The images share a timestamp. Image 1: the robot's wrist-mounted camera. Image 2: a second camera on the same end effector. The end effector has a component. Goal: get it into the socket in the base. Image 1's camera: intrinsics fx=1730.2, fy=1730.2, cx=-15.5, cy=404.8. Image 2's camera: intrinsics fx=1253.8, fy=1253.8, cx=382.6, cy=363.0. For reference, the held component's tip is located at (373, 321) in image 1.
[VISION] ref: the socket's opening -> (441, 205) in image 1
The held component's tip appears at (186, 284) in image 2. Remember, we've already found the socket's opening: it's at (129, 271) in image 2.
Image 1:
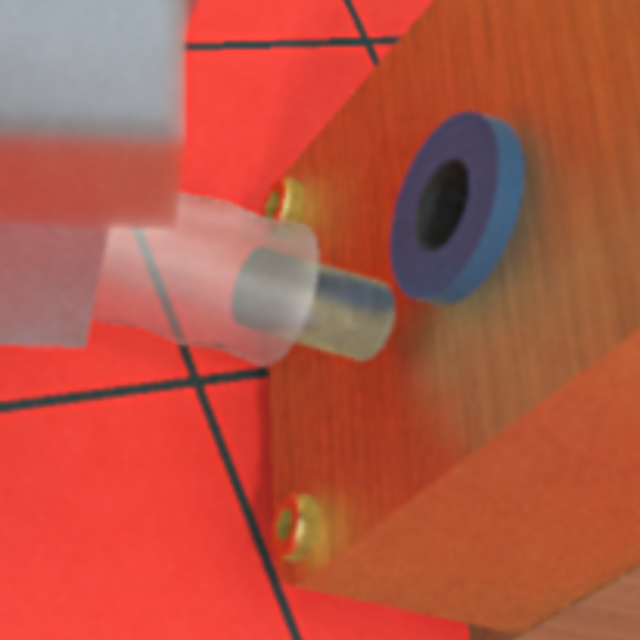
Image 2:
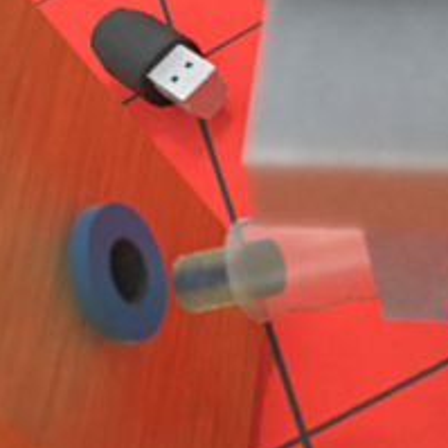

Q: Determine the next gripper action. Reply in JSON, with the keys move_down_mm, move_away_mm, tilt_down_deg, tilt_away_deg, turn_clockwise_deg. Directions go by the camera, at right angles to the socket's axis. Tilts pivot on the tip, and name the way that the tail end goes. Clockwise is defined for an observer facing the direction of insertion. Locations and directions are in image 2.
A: {"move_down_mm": -3.1, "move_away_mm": -12.5, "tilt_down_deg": 0, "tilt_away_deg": 1, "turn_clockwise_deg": 0}
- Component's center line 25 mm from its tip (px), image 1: (129, 251)
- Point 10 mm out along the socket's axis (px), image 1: (342, 176)
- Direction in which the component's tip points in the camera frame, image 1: [0.93, 0.23, 0.29]
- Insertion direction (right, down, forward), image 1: [0.94, 0.22, 0.27]
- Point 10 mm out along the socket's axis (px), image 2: (201, 256)
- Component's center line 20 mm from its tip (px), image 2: (323, 255)
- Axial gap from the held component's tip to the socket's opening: 0 mm
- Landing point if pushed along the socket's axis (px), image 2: (184, 285)
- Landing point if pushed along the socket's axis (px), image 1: (375, 322)

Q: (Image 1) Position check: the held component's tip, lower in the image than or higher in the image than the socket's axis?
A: Lower

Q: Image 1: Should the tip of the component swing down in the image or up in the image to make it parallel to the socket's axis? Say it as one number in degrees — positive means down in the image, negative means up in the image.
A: -1

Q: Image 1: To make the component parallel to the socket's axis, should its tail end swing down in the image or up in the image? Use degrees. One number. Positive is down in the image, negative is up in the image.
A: +1
